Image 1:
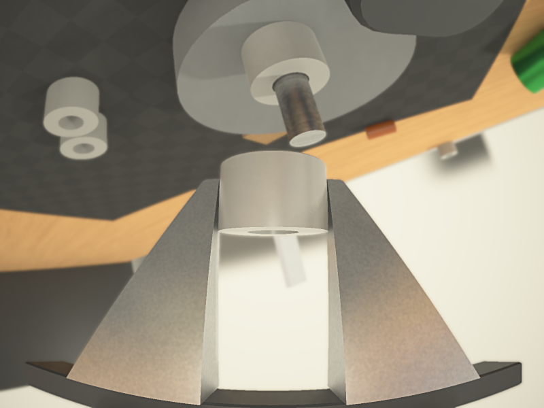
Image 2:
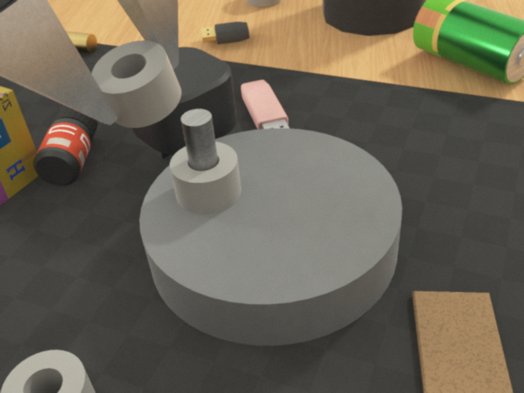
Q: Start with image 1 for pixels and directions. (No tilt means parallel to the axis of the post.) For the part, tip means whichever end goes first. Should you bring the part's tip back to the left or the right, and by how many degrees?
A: The left, 13°
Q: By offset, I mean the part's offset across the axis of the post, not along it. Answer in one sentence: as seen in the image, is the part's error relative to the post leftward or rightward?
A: Its error is leftward.
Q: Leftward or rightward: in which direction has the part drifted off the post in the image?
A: Leftward
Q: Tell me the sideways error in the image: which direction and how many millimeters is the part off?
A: Left, 11.1 mm
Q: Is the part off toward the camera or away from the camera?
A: toward the camera
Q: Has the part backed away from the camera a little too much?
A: No
